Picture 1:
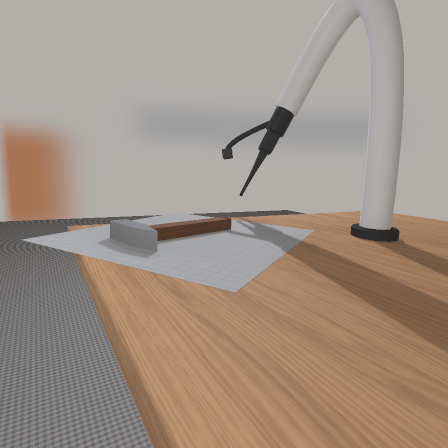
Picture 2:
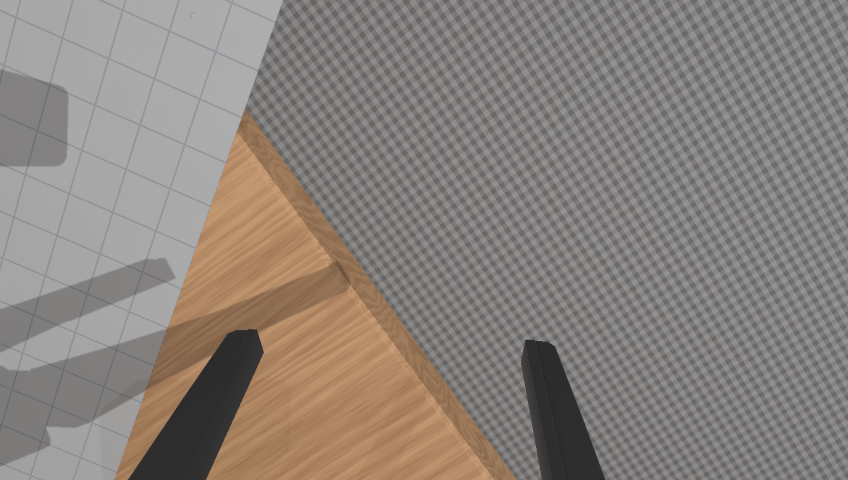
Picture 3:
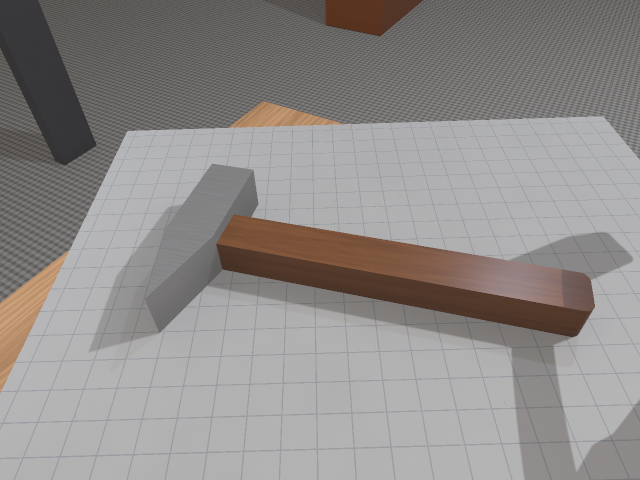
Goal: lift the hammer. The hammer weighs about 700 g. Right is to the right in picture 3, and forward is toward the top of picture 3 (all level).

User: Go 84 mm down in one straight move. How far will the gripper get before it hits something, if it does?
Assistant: About 56 mm
